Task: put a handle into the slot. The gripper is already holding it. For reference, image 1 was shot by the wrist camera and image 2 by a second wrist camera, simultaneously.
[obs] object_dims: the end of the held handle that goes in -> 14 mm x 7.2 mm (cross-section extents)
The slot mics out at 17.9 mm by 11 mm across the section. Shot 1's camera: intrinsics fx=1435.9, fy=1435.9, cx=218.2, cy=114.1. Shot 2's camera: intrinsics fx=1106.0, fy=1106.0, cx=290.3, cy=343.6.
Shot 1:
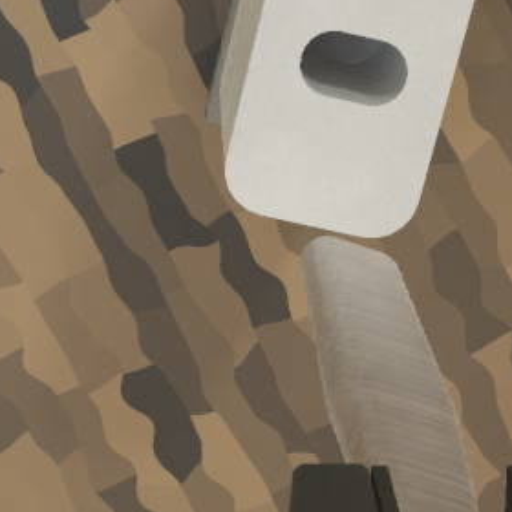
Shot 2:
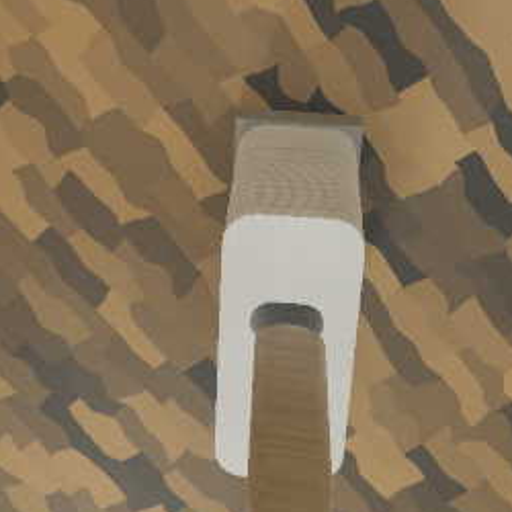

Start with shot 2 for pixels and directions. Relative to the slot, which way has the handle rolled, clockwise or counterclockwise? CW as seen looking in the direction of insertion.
Clockwise
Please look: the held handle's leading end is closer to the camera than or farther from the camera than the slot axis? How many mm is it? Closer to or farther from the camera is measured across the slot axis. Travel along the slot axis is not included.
19.6 mm closer
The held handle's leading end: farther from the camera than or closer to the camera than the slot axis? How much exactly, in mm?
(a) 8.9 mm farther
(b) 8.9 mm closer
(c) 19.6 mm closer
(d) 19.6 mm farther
c
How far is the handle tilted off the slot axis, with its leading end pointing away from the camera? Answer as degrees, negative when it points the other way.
-2
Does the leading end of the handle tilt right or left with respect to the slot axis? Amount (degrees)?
1 deg left
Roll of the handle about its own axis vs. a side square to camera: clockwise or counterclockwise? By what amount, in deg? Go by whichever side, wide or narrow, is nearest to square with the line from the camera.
9 deg clockwise
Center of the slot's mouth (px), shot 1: (353, 68)
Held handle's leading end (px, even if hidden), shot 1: (347, 260)
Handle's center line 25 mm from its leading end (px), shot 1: (365, 321)
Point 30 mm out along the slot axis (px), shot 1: (376, 110)
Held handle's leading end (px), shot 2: (290, 334)
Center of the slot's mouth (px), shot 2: (286, 323)
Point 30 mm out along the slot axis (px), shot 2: (283, 389)
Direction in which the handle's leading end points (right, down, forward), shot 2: [0.00, -0.52, 0.85]
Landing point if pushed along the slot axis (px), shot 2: (293, 249)
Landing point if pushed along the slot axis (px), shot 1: (323, 180)
